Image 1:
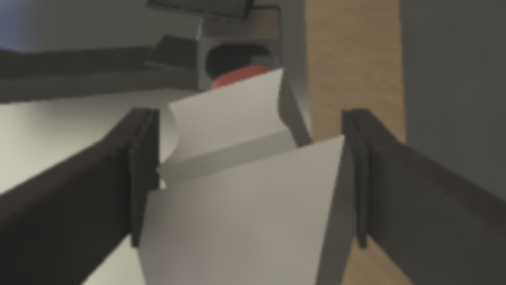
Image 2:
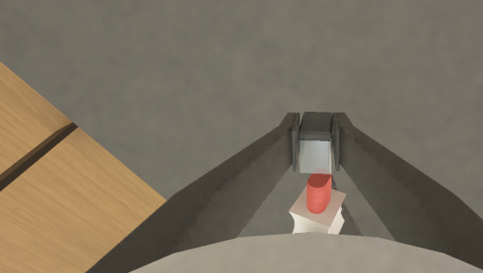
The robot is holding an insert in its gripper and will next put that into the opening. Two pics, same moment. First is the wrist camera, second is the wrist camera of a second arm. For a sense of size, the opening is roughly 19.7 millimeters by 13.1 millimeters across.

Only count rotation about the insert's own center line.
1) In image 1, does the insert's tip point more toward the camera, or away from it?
away

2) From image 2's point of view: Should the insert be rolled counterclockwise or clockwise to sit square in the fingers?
counterclockwise

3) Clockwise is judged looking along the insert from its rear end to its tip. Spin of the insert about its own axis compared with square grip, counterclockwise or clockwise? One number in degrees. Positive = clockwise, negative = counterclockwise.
-20

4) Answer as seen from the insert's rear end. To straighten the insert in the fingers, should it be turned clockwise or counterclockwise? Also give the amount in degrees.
clockwise, 20 degrees
